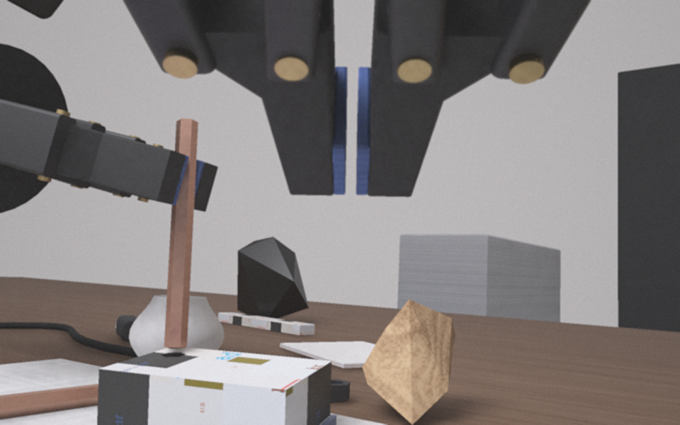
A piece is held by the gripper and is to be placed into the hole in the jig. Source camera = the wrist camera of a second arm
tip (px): [175, 347]
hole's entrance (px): [173, 354]
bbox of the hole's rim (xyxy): [161, 352, 185, 357]
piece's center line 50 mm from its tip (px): [182, 209]
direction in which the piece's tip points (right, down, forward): [-0.02, 0.99, -0.13]
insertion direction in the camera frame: [-0.02, 1.00, -0.03]
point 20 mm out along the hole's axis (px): [175, 297]
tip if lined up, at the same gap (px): [173, 350]
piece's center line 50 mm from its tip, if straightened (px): [180, 208]
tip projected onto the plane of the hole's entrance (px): [175, 352]

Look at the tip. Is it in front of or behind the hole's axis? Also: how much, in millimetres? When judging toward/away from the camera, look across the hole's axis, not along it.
behind, 4.6 mm

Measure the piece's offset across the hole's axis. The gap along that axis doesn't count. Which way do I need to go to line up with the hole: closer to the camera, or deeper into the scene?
Closer to the camera.

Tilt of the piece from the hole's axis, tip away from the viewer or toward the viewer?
toward

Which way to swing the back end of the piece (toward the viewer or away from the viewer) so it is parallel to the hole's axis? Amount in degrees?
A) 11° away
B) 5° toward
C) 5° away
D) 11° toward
B
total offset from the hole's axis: 4.7 mm
